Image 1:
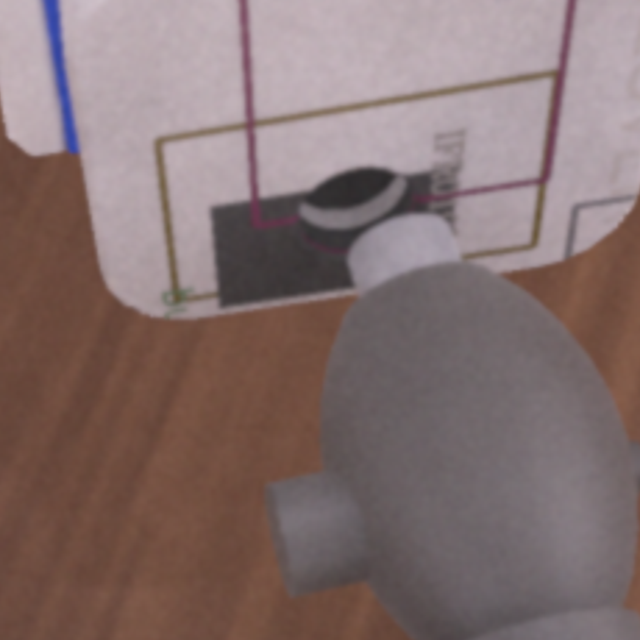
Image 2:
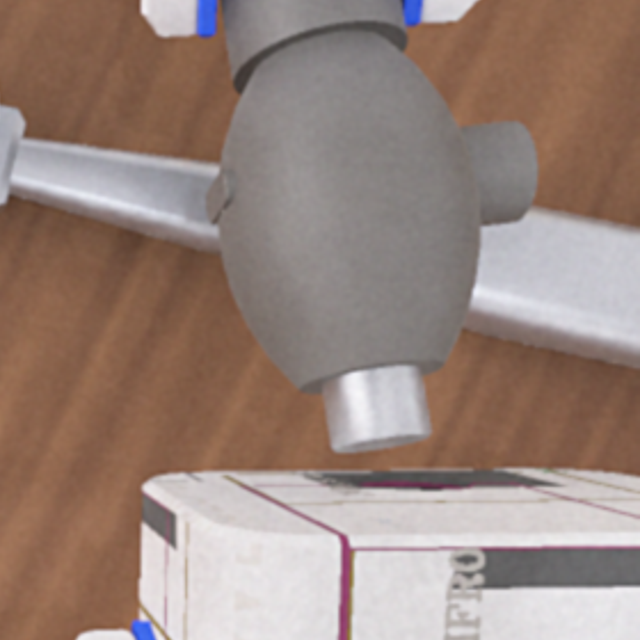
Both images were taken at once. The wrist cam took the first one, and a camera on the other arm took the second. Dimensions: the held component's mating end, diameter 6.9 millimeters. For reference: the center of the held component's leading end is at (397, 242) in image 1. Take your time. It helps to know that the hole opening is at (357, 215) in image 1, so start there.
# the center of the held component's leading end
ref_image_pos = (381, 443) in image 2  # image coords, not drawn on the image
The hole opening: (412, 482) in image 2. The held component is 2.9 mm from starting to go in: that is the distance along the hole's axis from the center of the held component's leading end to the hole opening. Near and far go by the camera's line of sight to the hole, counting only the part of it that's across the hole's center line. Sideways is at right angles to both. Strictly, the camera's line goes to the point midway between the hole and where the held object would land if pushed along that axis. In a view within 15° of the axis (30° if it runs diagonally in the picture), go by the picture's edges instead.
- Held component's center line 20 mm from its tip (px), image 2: (338, 181)
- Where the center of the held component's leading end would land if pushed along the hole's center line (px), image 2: (379, 482)
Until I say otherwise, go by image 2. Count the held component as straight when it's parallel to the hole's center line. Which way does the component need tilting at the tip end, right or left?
Left
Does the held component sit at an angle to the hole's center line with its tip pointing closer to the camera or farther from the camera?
Closer
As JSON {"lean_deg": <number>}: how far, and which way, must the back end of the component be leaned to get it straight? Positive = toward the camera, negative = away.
{"lean_deg": 12}
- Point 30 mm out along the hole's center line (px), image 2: (432, 54)
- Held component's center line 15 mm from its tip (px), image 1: (462, 437)
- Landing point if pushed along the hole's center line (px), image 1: (389, 213)
